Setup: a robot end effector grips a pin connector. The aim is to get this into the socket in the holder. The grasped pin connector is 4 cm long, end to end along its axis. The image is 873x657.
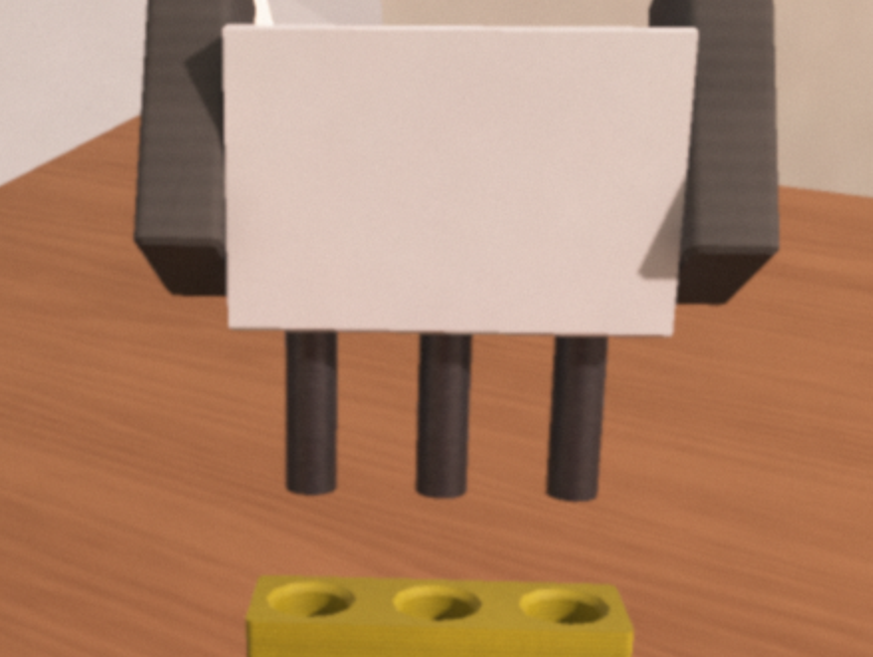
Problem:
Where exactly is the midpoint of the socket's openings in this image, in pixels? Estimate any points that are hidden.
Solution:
x=437, y=602
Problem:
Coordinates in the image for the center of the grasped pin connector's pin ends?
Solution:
x=440, y=490
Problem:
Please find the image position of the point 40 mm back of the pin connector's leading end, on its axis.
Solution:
x=455, y=33
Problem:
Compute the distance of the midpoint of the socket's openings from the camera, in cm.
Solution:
11.7 cm
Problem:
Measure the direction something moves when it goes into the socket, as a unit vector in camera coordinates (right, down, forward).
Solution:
[-0.01, 0.96, 0.28]
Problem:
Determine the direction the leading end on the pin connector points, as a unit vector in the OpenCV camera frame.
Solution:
[-0.01, 0.96, 0.28]
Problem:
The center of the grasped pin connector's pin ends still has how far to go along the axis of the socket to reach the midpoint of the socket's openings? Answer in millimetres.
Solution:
11.1 mm
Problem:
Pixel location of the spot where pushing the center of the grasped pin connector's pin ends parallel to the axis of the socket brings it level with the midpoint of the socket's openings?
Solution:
x=437, y=602
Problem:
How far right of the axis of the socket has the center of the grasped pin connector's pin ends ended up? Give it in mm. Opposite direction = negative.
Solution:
0.0
